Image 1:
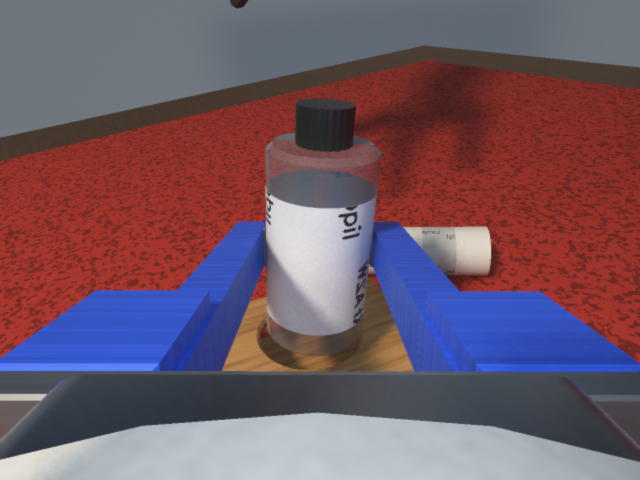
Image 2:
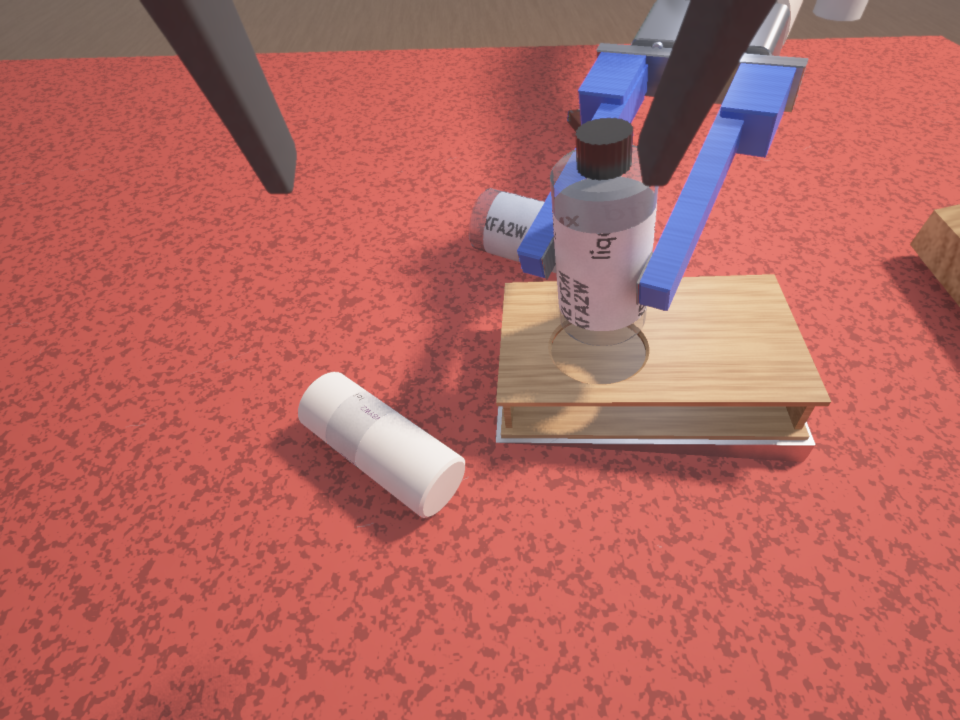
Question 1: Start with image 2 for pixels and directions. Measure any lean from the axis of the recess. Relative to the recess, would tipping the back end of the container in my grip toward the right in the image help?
Yes

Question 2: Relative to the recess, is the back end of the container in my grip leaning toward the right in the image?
No

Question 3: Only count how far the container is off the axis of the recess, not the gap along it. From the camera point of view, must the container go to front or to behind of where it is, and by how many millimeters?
To front, 8.3 mm

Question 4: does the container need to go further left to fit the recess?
yes

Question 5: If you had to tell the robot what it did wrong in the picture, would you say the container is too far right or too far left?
I'd say it's too far right.

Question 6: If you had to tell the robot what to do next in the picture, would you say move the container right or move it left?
I'd say move it left.
